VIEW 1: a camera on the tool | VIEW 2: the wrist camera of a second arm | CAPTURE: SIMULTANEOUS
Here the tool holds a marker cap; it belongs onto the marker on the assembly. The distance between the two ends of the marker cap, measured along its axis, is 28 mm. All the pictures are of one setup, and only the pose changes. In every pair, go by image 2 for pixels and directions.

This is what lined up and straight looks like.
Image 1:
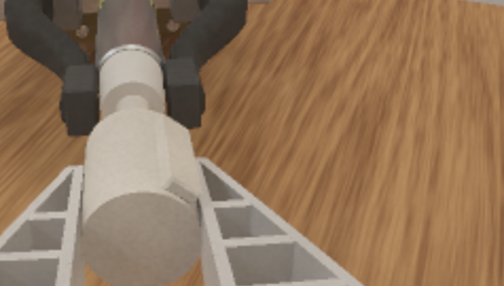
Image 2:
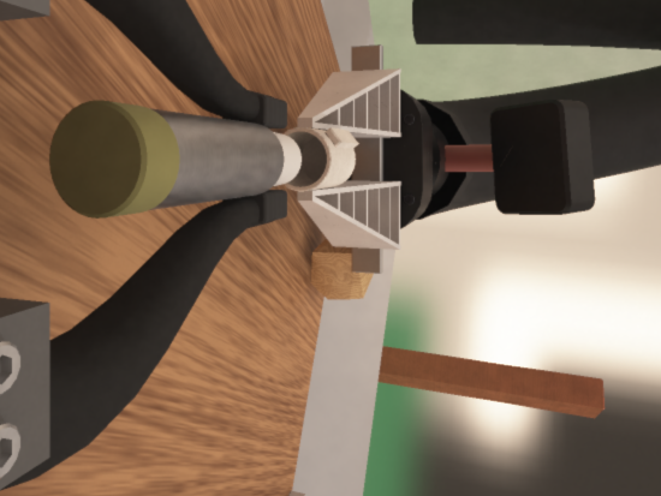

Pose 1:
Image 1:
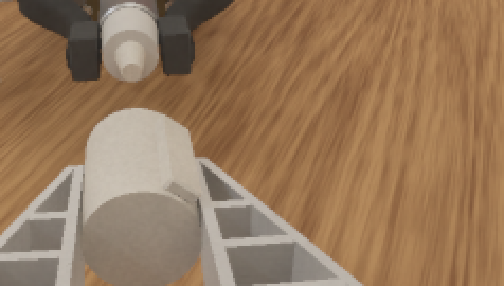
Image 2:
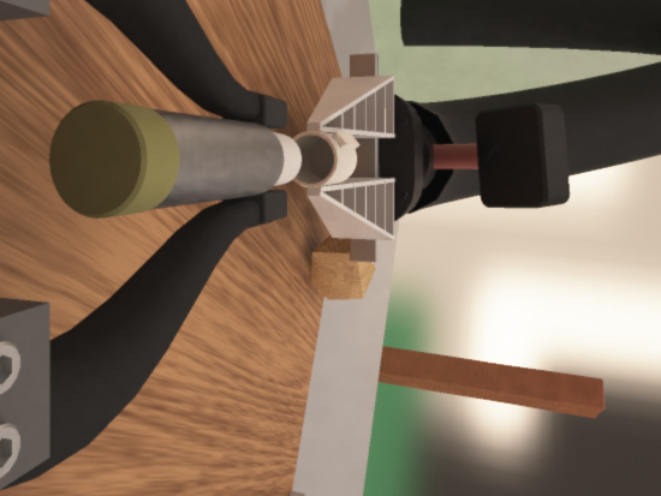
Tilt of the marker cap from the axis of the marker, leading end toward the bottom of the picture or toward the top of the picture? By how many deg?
0 degrees
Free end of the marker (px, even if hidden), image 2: (292, 159)
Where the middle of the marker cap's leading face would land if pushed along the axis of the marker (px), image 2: (276, 159)
